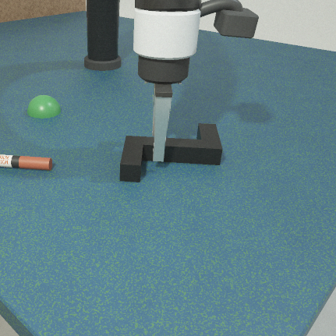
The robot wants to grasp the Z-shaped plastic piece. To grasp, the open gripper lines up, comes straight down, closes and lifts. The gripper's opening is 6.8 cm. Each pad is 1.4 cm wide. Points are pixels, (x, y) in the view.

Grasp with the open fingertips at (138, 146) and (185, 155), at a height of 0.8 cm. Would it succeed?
No
